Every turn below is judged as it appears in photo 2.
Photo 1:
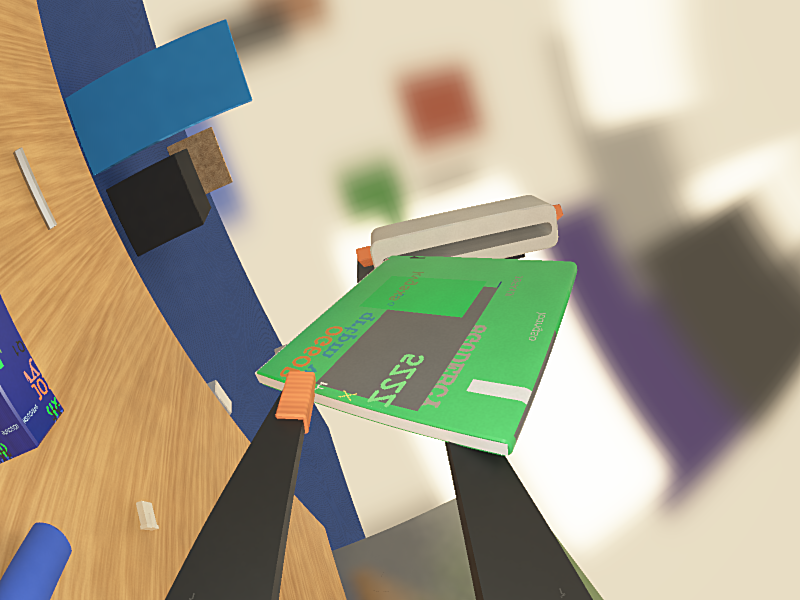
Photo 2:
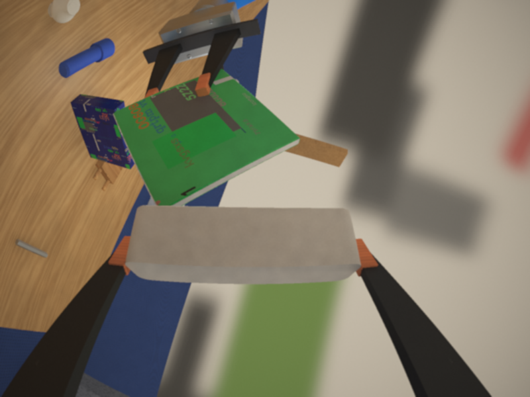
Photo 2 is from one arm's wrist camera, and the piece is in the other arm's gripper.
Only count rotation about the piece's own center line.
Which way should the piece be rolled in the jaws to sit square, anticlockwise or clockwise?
anticlockwise

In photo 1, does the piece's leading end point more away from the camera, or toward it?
away
